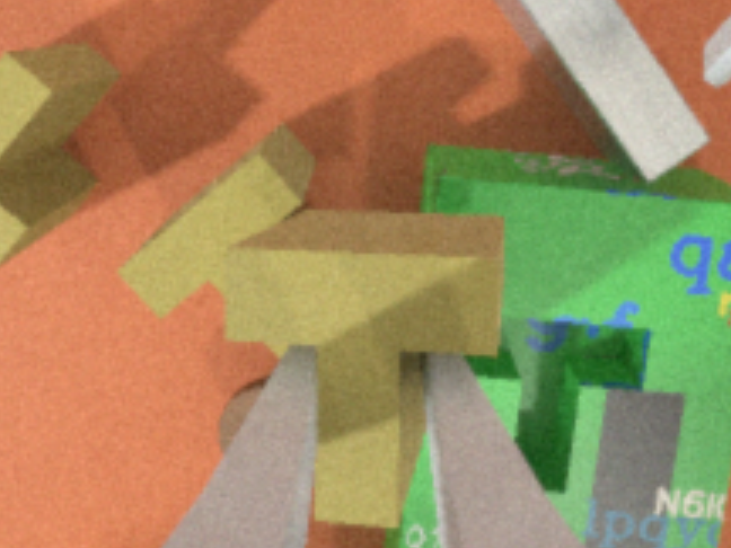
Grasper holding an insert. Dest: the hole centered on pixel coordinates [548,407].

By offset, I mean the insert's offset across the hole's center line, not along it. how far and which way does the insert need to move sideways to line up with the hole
22 mm right
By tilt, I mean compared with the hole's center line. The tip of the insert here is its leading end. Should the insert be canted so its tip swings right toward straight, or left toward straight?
Left
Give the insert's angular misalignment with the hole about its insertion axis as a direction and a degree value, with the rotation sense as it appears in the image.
anticlockwise 5.3 deg
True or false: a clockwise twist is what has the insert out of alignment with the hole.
False
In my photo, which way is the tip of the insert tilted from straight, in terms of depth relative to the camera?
Away from the camera
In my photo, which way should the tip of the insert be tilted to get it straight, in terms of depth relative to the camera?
Toward the camera
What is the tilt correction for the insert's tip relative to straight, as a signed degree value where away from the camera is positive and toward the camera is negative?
-9.4°
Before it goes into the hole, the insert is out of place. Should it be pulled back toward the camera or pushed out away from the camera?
Pushed out
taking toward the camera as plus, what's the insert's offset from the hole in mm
+35 mm
